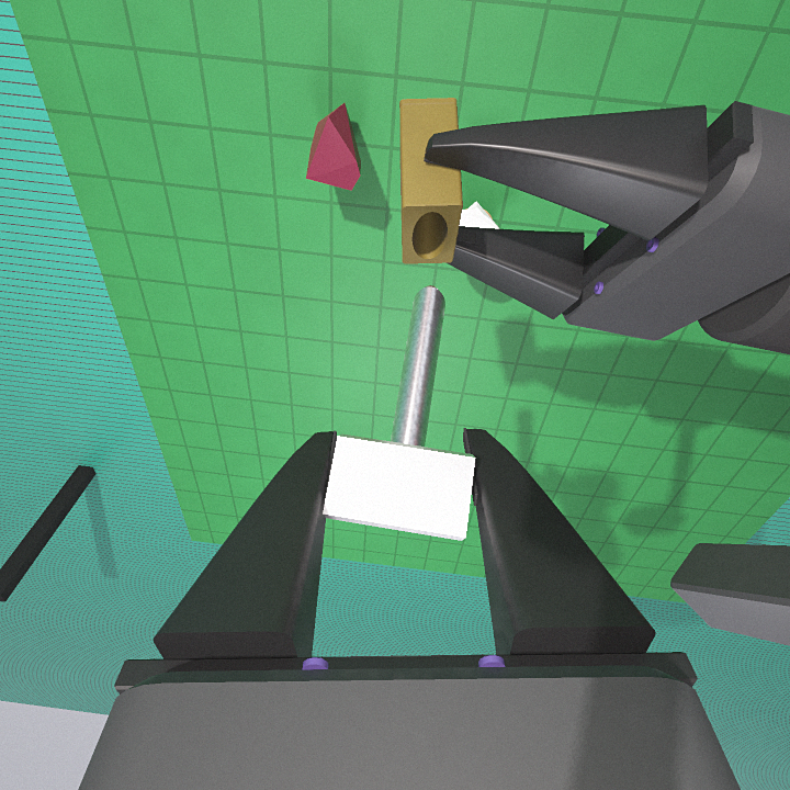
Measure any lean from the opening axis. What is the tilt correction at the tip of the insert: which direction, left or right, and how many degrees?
Left, 10°
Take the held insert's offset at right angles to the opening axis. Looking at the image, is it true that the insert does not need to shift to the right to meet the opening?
No
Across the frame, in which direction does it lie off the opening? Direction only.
left
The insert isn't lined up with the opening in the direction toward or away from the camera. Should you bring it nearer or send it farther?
Nearer
